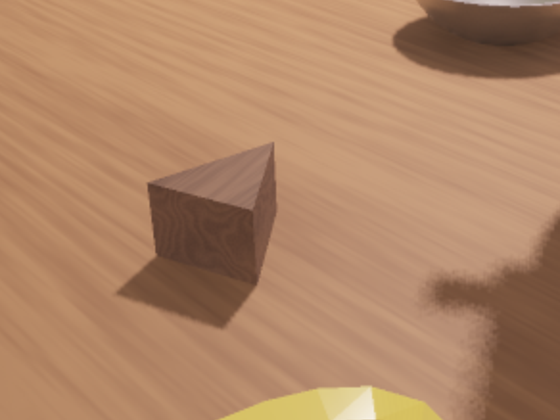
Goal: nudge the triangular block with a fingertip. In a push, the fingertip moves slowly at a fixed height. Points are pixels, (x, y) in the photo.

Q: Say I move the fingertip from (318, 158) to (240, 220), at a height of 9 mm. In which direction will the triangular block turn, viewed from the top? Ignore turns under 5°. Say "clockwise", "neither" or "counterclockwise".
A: neither

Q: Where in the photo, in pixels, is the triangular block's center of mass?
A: (228, 213)

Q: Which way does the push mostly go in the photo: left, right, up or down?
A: left
